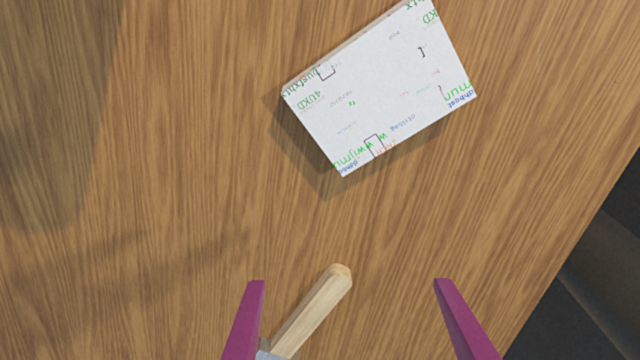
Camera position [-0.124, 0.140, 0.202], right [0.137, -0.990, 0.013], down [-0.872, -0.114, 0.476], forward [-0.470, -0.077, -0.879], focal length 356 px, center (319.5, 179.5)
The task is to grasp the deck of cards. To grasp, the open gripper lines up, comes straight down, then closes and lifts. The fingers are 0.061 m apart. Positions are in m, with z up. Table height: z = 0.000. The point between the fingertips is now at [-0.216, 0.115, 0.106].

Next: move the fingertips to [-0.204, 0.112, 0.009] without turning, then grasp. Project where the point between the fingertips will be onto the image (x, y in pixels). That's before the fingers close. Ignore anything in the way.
[343, 147]

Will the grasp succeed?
No.

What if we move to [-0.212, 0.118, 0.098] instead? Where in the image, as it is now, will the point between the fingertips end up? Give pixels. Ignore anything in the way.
[341, 258]
